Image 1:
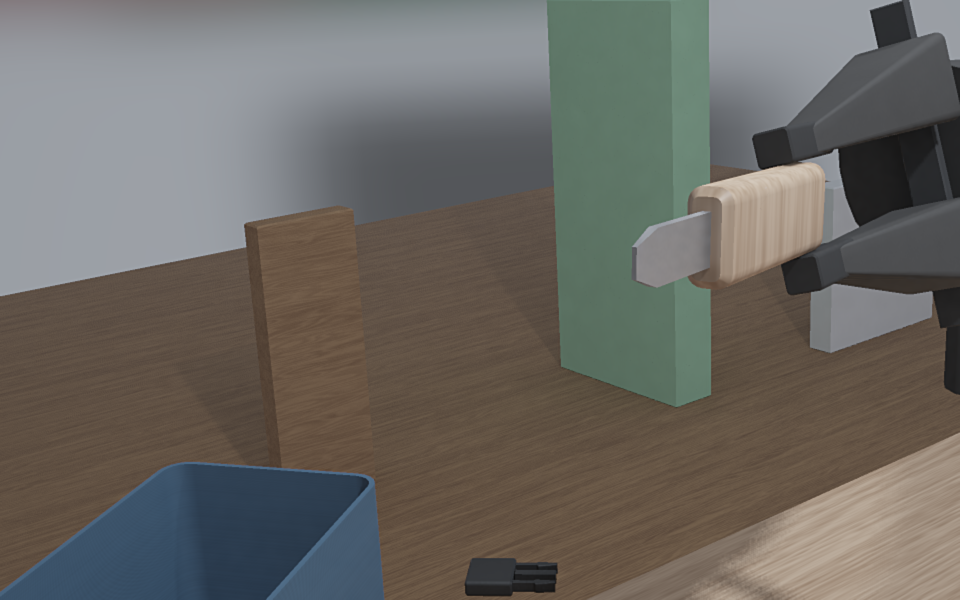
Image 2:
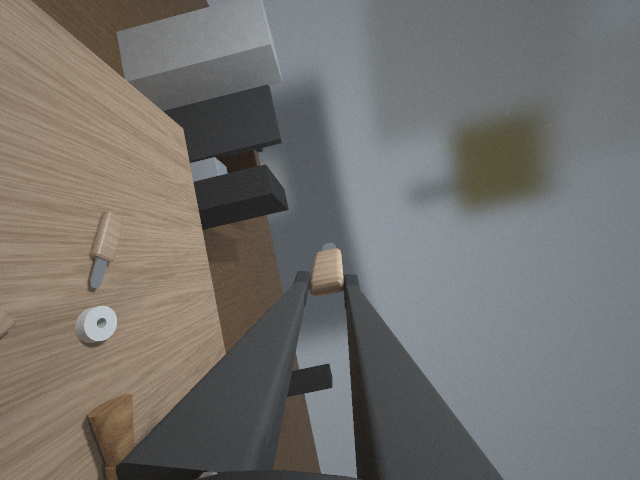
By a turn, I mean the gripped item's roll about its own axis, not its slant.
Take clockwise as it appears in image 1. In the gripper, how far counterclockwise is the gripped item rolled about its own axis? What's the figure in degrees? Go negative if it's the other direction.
-16
